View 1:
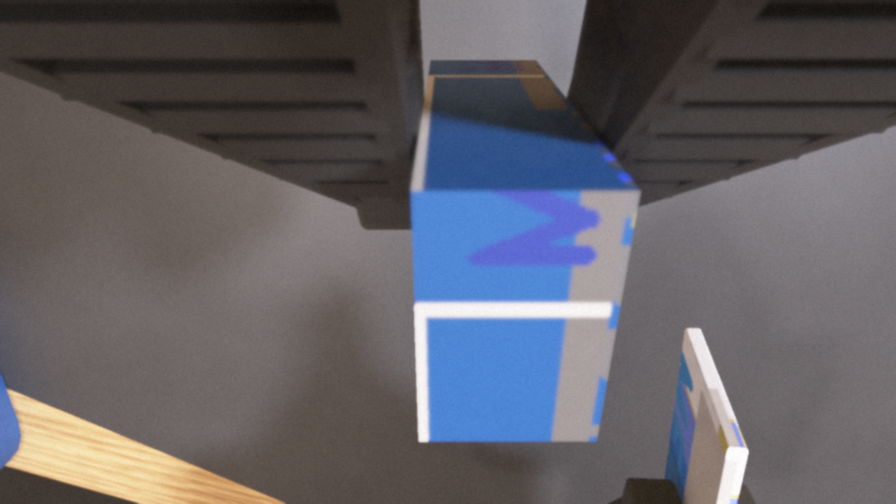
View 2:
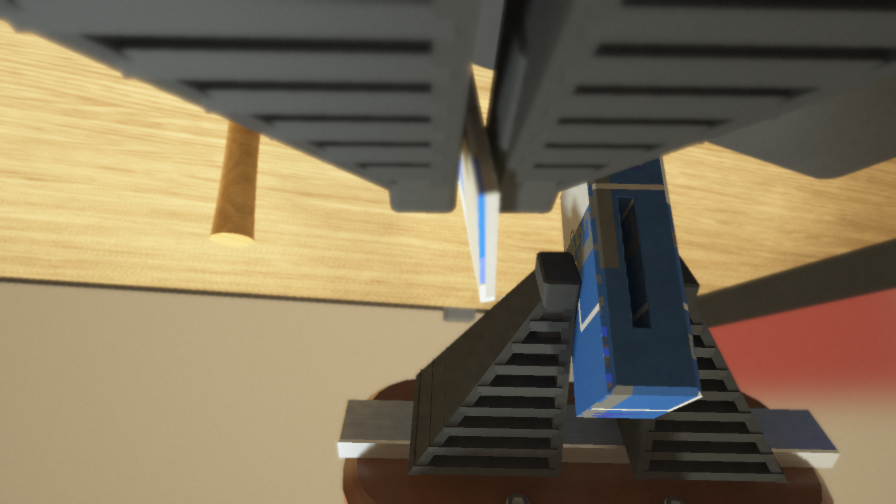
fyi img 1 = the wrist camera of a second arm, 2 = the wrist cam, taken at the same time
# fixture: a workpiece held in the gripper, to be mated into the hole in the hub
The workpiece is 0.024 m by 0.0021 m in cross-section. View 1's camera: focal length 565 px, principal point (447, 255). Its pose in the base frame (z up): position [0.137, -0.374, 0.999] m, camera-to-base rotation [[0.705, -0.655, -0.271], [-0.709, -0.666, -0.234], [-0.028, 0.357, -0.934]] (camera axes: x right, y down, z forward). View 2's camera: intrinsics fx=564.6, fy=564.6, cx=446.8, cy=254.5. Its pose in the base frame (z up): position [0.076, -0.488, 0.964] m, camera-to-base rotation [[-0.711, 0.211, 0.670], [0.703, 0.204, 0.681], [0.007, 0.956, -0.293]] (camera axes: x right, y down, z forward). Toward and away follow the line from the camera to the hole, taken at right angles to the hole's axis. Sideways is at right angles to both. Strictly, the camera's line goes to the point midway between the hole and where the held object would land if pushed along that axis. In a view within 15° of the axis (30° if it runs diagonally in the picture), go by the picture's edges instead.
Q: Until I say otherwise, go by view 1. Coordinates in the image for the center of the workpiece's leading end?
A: (712, 379)
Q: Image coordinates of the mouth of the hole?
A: (497, 302)
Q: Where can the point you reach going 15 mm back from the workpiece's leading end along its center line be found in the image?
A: (697, 463)
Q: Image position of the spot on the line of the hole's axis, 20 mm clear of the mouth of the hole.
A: (491, 423)
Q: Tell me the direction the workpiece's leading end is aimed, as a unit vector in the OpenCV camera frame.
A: [-0.07, -0.89, -0.45]
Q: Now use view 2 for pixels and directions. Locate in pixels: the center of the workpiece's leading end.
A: (473, 228)
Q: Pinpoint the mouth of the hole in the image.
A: (633, 258)
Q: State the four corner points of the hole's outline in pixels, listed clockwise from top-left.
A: (617, 196), (633, 196), (651, 327), (633, 327)
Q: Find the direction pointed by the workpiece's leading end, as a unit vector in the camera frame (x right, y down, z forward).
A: [0.06, 0.39, 0.92]
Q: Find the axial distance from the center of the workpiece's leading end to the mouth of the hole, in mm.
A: 11.5
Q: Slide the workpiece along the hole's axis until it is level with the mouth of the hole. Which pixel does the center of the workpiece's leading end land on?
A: (470, 259)
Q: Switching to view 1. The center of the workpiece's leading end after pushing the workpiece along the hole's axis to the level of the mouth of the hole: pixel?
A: (733, 306)
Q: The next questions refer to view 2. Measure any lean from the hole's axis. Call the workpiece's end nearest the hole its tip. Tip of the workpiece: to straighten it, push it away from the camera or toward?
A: Toward
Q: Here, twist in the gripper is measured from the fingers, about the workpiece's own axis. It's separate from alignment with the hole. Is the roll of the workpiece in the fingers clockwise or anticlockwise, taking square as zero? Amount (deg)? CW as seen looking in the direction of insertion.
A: 8 degrees anticlockwise
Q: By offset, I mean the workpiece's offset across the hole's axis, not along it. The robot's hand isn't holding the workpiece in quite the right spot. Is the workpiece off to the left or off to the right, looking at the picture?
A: It's off to the left.
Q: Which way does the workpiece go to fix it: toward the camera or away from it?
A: Away from the camera, 12.4 mm.
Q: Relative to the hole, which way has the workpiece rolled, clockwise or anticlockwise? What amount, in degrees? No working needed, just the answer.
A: 10 degrees anticlockwise
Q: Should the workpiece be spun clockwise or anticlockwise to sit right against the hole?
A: clockwise
